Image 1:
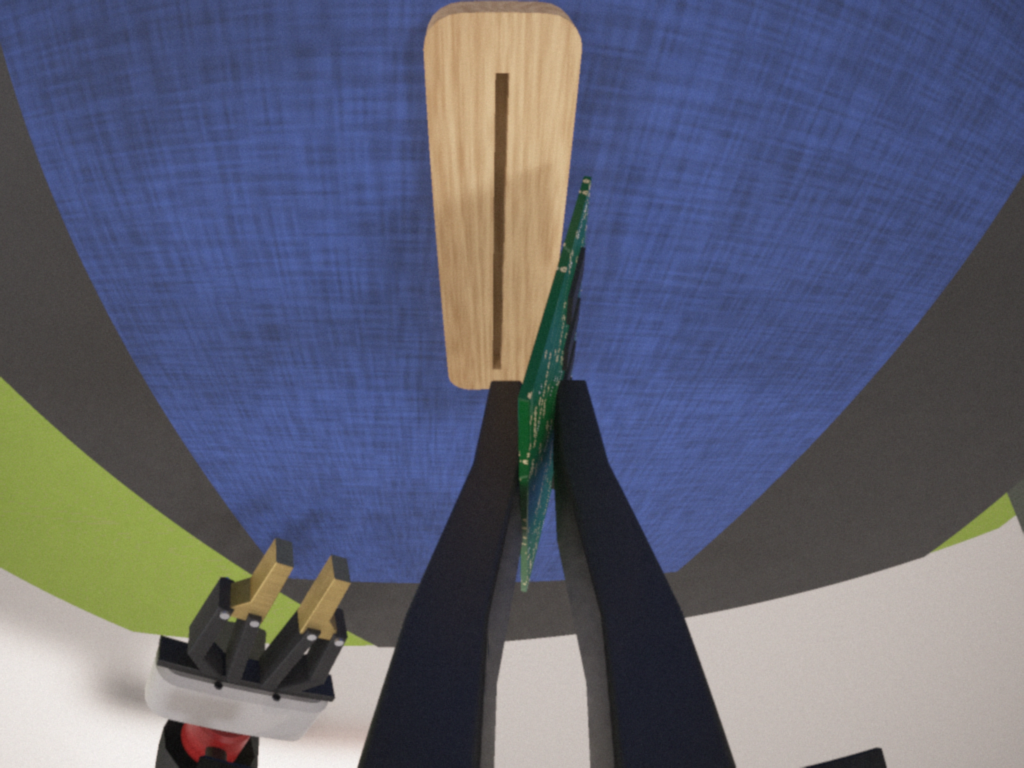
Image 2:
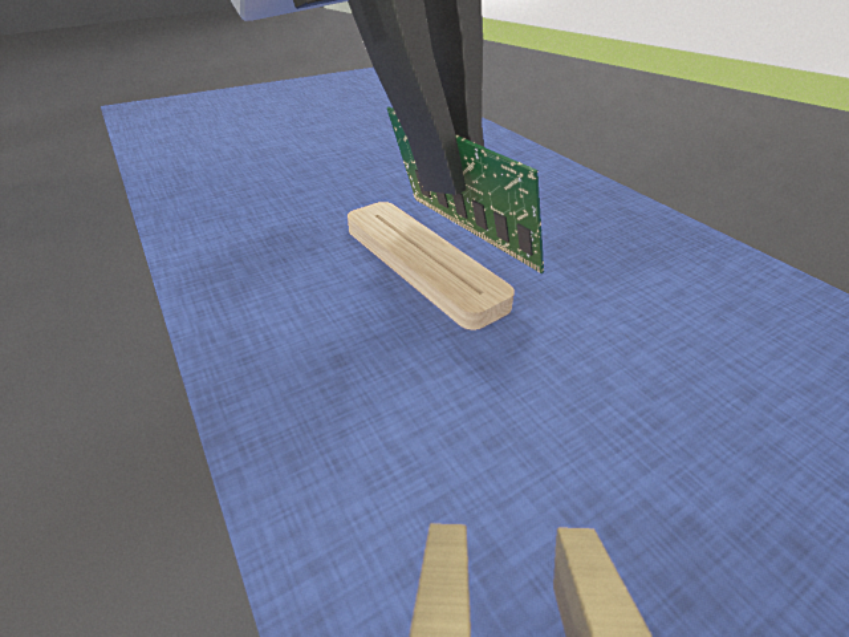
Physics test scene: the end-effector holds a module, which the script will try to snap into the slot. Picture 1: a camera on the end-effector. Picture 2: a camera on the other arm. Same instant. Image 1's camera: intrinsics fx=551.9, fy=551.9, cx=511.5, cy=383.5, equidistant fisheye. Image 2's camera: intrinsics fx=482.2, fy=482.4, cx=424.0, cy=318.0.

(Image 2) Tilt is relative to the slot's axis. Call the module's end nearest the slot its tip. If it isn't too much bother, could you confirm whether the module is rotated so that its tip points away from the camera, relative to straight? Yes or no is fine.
Yes
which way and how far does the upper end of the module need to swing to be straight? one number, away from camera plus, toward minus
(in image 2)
+13°
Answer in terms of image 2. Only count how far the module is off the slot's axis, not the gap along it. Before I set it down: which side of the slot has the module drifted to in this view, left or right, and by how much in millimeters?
Right, 25.2 millimeters
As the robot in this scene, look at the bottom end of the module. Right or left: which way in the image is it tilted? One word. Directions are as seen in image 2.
right
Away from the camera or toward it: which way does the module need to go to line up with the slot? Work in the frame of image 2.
away
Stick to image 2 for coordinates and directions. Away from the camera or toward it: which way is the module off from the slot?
toward
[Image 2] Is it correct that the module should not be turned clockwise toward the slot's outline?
No
